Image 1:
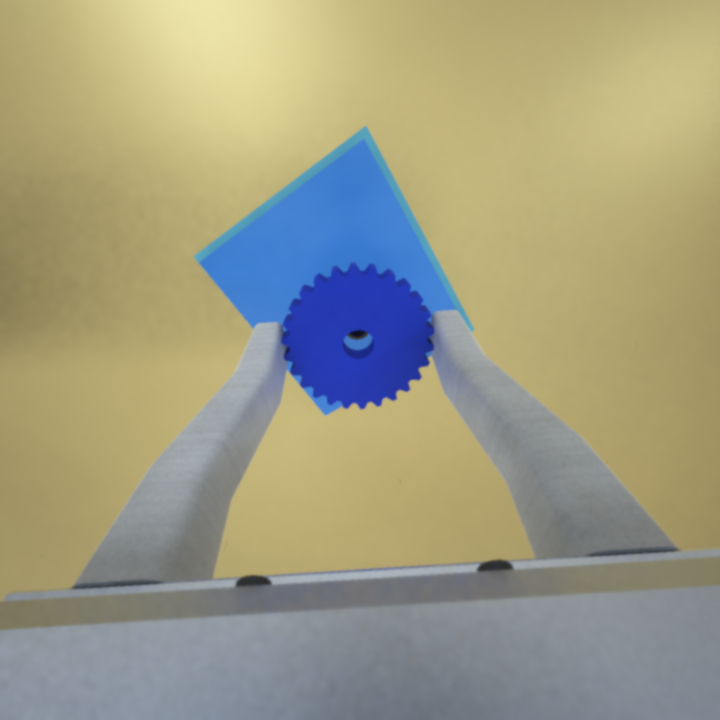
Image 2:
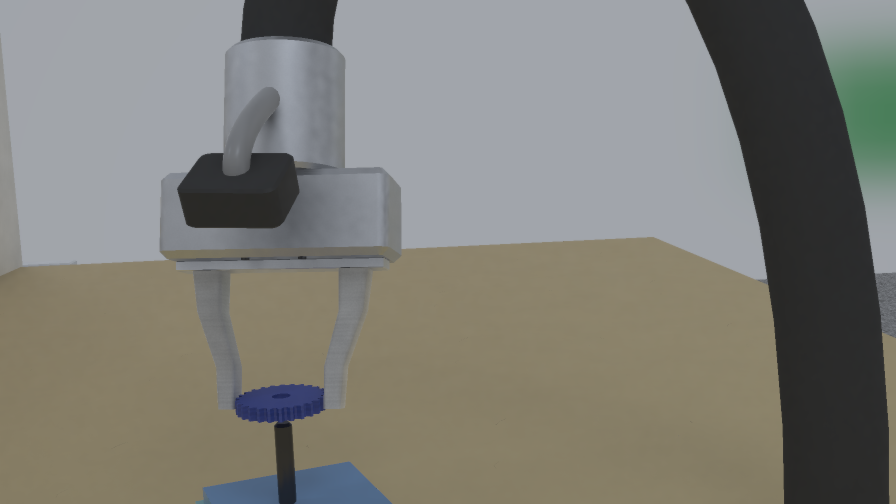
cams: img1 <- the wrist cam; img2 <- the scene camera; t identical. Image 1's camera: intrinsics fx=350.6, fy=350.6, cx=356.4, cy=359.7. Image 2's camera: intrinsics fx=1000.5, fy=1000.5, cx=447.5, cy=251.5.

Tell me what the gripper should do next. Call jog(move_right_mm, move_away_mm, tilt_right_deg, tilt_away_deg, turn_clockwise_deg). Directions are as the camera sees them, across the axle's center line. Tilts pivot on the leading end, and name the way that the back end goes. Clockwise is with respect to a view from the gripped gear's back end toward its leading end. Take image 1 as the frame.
jog(0.0, 0.0, 0, 0, 0)
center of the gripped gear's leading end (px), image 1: (357, 336)
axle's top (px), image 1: (357, 328)
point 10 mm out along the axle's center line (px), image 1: (357, 338)
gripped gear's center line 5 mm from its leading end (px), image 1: (358, 341)
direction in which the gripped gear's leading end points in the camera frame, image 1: [-0.03, -0.43, 0.90]
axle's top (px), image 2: (282, 422)
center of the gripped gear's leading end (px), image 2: (282, 409)
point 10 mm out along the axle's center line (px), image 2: (281, 406)
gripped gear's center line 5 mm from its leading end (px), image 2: (281, 400)
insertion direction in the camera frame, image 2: [0.04, 0.99, 0.14]
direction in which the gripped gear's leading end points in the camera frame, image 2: [0.04, 0.99, 0.13]
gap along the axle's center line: 8 mm
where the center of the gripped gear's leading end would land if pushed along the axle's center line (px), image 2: (282, 422)
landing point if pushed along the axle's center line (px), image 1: (357, 328)
